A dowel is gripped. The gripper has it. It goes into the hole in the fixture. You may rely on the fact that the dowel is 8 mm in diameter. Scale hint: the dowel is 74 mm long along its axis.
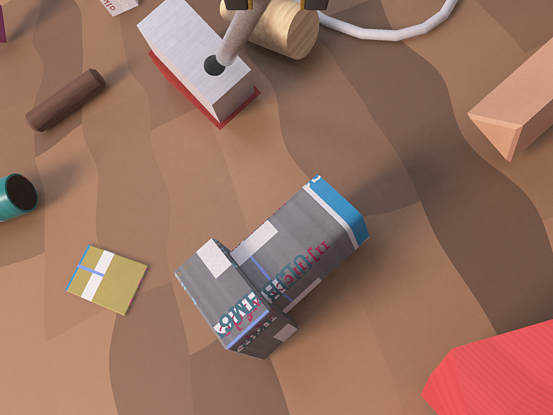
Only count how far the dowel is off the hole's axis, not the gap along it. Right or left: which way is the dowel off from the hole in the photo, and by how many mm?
Right, 5.3 mm

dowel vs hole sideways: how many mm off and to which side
5.3 mm, right

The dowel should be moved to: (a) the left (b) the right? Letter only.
a

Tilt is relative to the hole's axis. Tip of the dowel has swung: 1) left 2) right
1
